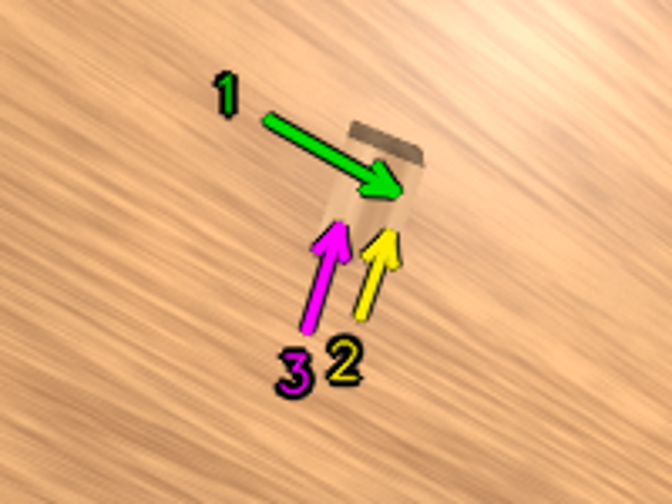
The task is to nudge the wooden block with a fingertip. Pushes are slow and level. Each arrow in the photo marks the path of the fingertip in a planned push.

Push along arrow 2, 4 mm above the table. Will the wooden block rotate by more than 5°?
Yes.
